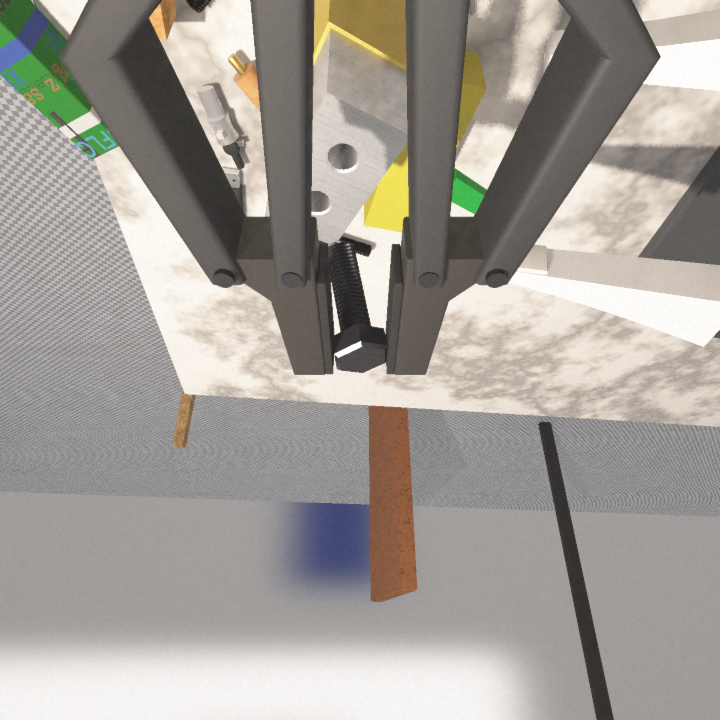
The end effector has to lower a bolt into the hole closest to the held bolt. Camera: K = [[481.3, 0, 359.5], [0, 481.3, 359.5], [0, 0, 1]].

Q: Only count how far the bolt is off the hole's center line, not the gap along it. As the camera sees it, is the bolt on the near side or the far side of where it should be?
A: the far side

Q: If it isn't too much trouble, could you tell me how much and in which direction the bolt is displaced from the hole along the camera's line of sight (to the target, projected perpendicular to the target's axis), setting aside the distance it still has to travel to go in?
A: 4.8 mm away from the camera

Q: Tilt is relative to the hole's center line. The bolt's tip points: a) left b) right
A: a

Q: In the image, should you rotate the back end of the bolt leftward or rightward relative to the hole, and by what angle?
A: Leftward, 10°

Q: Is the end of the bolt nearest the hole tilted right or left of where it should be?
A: left
